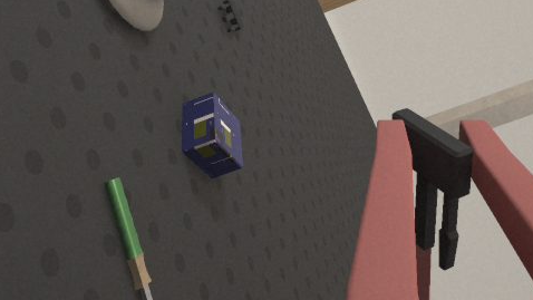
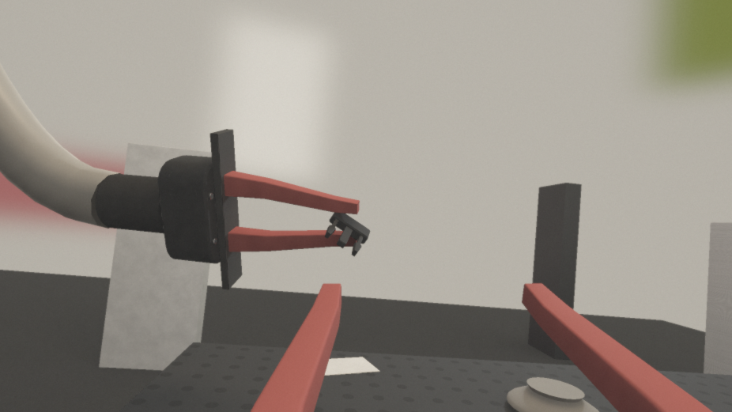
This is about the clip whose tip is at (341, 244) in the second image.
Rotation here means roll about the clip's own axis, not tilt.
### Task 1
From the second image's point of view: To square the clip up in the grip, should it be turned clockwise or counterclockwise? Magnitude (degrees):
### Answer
Counterclockwise, 31 degrees
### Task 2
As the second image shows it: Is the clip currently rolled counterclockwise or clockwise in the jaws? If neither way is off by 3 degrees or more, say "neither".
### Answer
Clockwise
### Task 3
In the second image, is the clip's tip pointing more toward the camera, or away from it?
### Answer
Toward
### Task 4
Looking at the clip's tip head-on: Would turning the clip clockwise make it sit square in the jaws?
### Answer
No
